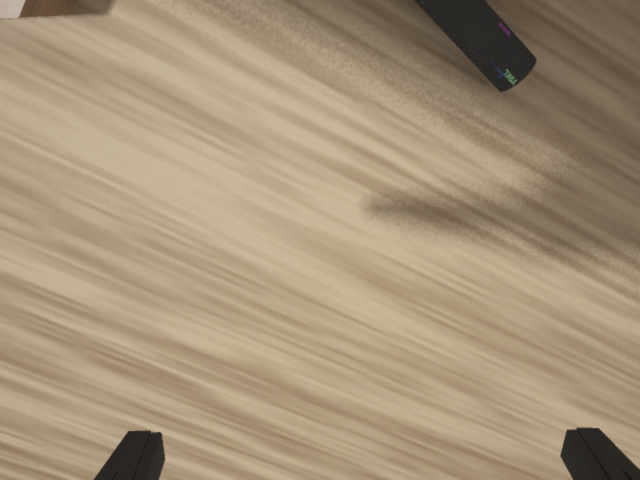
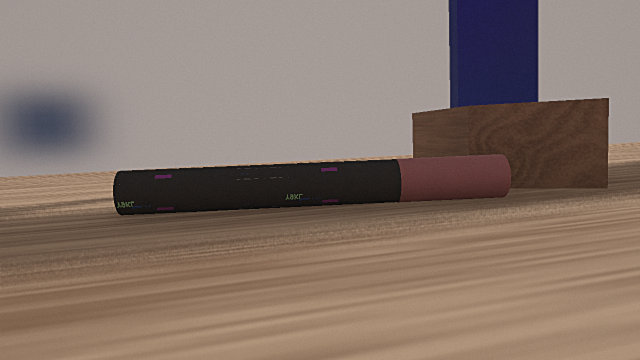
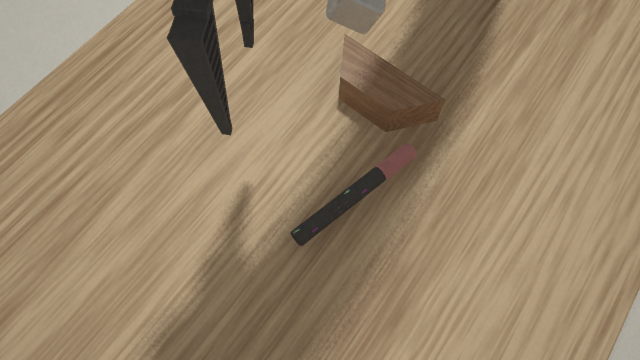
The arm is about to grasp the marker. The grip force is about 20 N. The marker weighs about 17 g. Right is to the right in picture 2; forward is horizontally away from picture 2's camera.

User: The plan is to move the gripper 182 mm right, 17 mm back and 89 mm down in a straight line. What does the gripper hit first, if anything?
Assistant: Nothing
